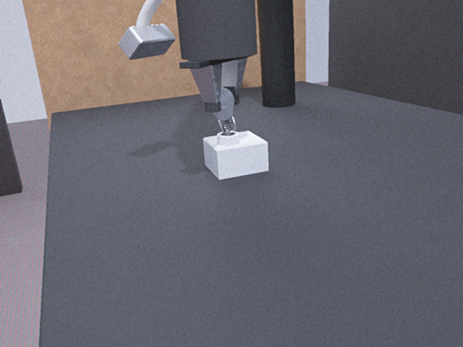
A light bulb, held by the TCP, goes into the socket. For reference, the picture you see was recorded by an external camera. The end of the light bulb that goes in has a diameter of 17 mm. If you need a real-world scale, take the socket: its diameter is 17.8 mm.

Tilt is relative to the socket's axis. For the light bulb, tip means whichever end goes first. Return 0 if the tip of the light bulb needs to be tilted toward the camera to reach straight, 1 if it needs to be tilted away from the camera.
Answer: 0
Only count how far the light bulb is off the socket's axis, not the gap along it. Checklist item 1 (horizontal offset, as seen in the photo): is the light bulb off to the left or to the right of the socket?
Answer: Right
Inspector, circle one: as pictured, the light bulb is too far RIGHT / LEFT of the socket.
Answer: Right
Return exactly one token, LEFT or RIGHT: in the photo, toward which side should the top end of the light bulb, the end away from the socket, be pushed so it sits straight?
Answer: RIGHT
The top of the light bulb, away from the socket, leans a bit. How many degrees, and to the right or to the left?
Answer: 12° to the left
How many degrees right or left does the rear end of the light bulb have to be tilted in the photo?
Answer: 12° right.
